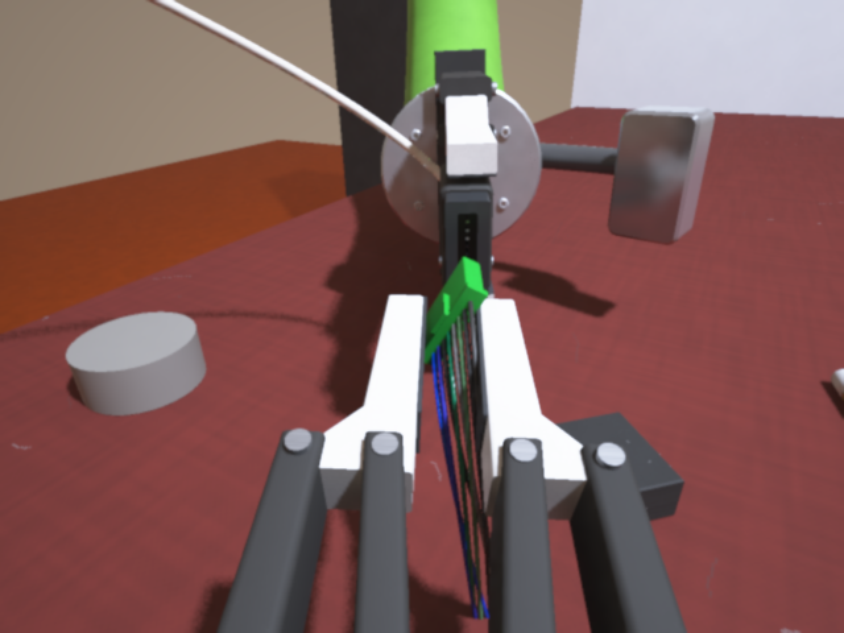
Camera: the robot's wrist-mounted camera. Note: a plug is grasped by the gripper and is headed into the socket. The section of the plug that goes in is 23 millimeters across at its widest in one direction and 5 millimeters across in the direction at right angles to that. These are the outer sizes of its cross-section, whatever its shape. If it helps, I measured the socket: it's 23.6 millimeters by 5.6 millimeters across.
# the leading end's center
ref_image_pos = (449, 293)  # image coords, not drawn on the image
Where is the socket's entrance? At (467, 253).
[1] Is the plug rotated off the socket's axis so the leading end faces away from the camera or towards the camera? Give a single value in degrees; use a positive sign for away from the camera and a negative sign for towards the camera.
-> -2

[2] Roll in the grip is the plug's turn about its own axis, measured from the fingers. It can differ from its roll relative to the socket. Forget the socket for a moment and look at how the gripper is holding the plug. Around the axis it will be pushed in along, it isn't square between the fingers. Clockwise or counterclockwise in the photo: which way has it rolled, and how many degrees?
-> clockwise, 26 degrees

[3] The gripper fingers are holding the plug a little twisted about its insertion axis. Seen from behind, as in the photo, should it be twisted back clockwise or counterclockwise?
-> Counterclockwise

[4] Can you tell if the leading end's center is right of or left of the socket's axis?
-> Left

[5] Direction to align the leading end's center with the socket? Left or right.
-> Right

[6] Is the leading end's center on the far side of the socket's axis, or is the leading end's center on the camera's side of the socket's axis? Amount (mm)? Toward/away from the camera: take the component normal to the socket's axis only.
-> Far side, 5 mm

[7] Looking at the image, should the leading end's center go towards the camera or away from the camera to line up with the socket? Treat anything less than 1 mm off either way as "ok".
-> Towards

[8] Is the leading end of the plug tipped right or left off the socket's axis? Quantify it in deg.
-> Left, 1 degree

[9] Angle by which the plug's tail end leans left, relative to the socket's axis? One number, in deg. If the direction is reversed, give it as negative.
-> -1

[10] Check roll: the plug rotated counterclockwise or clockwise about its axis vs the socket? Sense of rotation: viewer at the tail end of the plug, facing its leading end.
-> Clockwise

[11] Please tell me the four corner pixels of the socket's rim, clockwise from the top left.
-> (457, 213), (477, 213), (476, 289), (458, 289)

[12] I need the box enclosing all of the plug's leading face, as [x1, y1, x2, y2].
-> [421, 255, 480, 328]

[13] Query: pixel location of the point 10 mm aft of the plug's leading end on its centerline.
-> (450, 313)

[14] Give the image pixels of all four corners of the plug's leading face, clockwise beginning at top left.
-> (463, 255), (480, 264), (437, 328), (421, 321)

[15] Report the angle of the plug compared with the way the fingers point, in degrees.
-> 7 degrees

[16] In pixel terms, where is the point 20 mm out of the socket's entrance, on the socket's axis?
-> (470, 285)

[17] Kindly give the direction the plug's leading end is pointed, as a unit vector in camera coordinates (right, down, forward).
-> [0.02, -0.56, 0.83]

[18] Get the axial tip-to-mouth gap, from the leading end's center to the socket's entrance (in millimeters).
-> 14 mm

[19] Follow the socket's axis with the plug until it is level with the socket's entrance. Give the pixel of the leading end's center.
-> (449, 271)

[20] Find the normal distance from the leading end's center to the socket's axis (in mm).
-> 8 mm
